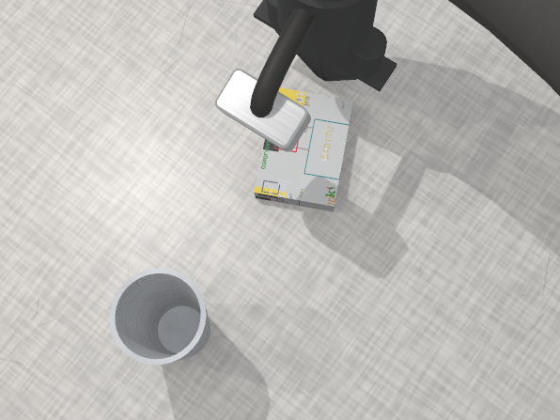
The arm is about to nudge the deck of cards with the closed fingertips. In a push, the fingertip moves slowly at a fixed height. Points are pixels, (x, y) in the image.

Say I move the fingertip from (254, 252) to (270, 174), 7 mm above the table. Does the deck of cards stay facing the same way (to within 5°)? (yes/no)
no
